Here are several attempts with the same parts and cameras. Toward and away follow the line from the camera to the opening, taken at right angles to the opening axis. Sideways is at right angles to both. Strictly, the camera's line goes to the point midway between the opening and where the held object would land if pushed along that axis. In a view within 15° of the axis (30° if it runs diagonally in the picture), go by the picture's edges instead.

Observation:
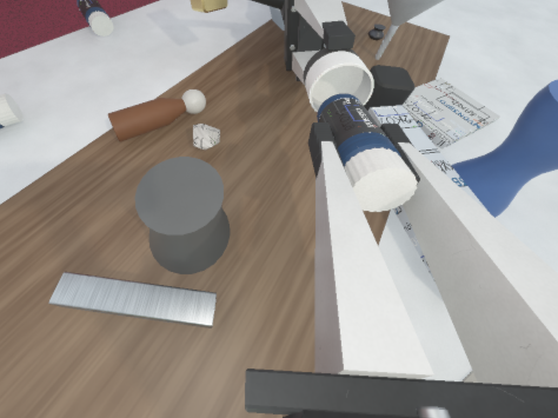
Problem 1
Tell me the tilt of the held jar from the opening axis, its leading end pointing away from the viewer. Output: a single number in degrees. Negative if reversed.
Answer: +5

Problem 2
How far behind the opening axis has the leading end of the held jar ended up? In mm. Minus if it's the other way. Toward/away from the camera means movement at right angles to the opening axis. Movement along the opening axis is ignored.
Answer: +7.5
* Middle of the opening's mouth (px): x=340, y=92

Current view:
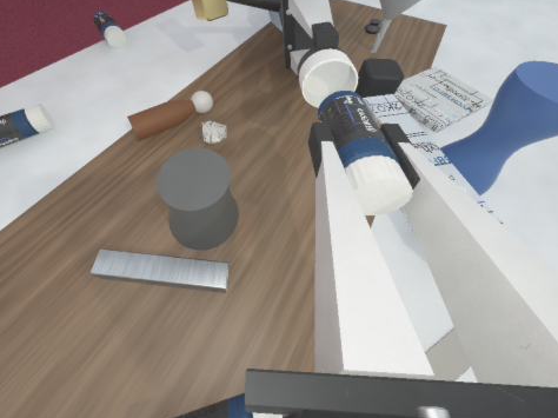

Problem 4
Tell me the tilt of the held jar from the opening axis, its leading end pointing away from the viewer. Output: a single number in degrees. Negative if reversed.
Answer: 0

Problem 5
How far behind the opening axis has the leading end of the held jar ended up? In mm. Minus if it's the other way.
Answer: 0.0
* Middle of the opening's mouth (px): x=329, y=85

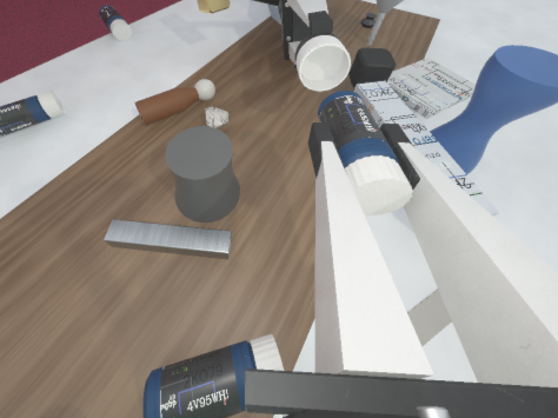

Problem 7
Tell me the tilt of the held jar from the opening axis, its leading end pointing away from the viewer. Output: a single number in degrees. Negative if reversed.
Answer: 0

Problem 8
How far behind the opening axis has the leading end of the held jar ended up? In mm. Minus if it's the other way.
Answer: +1.8
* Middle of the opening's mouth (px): x=324, y=69

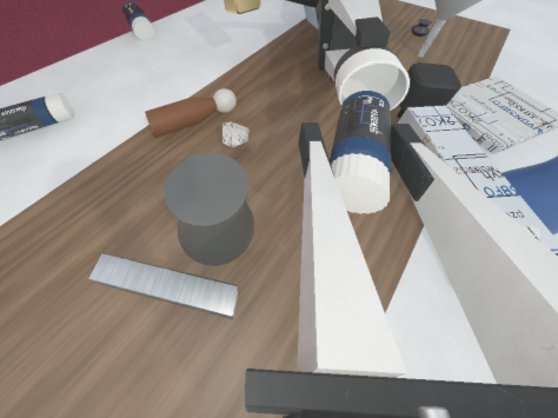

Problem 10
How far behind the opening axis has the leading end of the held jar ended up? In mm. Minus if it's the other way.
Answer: +6.0
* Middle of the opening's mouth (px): x=372, y=91

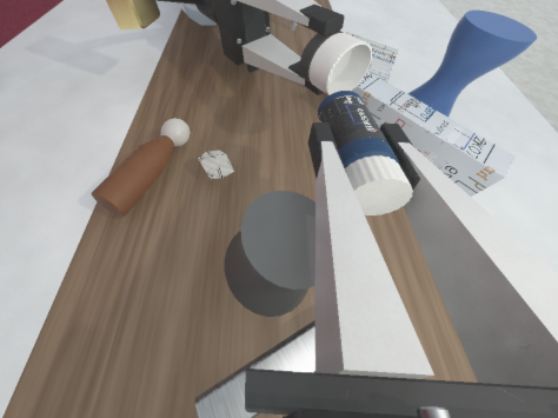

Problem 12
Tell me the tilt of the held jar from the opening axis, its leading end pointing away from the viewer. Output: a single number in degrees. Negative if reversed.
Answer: +28

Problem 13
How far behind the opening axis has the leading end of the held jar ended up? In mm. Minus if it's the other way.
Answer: -9.3
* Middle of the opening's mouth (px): x=349, y=72

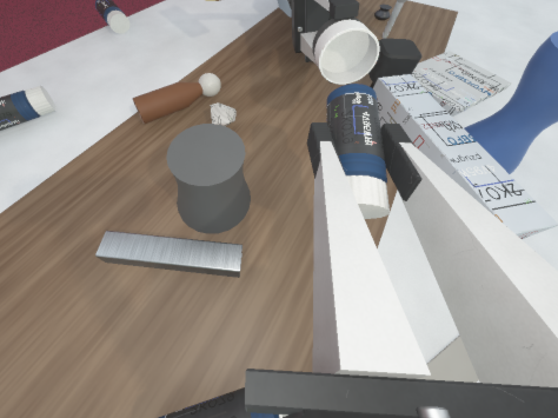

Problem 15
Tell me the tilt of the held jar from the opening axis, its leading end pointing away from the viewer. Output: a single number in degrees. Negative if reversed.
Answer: -11

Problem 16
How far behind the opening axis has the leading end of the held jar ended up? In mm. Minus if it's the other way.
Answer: +3.8
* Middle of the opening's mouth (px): x=348, y=58

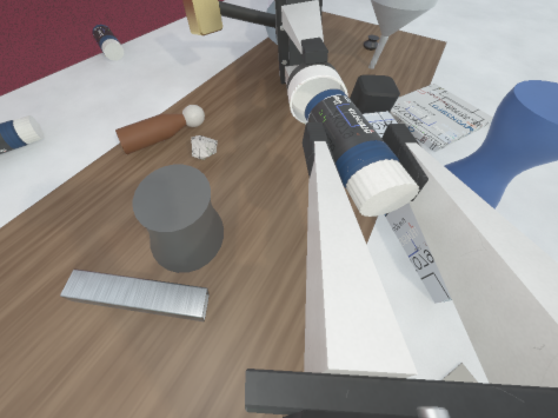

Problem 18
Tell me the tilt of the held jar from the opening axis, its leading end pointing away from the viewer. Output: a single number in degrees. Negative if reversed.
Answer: -13

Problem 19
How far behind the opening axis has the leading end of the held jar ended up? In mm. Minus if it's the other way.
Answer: -5.3
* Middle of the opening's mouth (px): x=318, y=102

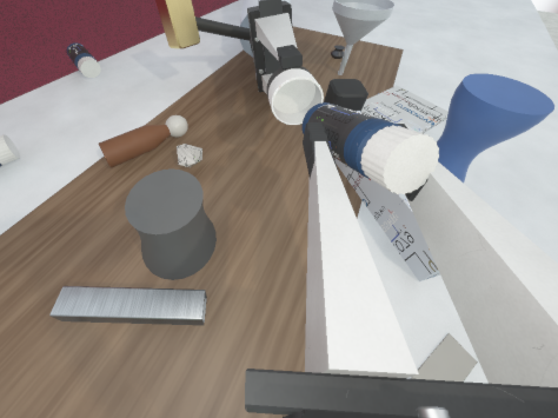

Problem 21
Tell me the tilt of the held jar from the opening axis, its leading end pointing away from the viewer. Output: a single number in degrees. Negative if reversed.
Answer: +7

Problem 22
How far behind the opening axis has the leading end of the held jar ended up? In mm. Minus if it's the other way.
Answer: +4.5
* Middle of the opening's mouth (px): x=297, y=102
